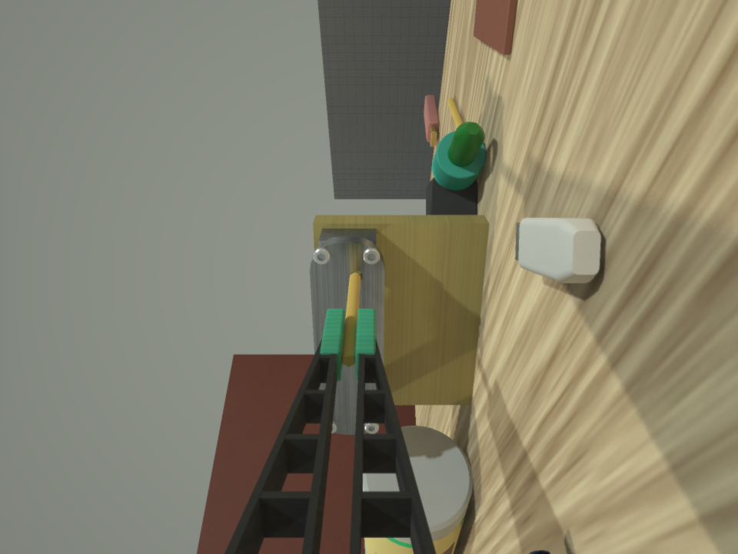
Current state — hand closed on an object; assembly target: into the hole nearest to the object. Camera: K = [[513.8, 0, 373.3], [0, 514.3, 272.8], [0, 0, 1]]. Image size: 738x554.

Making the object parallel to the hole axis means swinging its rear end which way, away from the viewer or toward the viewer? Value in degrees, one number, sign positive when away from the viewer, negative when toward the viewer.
0.0

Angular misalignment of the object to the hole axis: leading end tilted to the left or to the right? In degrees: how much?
0.0°
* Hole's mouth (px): (356, 276)
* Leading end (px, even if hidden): (355, 277)
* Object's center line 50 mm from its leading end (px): (350, 340)
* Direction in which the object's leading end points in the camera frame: [0.00, -0.42, 0.91]

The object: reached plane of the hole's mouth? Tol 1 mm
Yes
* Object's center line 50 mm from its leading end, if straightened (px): (350, 340)
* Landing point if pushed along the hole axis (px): (355, 277)
